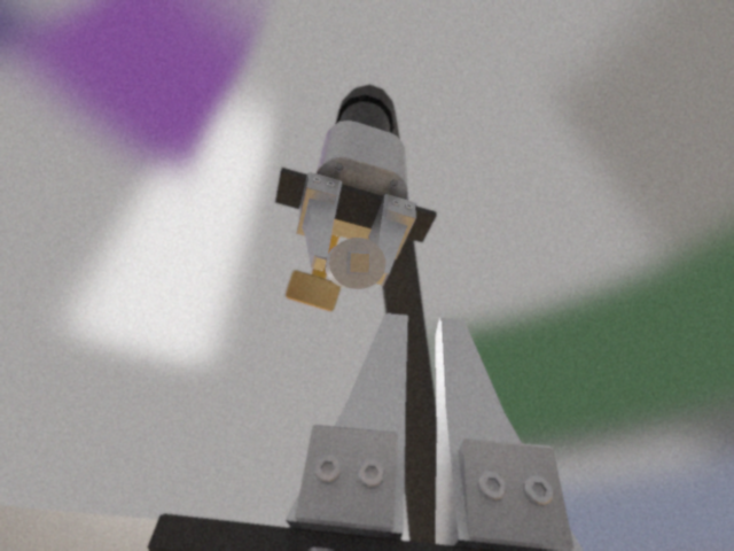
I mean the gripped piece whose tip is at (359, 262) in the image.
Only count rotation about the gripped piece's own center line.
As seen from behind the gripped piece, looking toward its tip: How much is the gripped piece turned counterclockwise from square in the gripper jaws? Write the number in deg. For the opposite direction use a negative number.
-11.6
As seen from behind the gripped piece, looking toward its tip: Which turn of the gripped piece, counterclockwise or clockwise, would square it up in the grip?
counterclockwise
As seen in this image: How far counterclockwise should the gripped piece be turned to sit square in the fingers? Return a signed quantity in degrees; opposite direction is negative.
-11.6
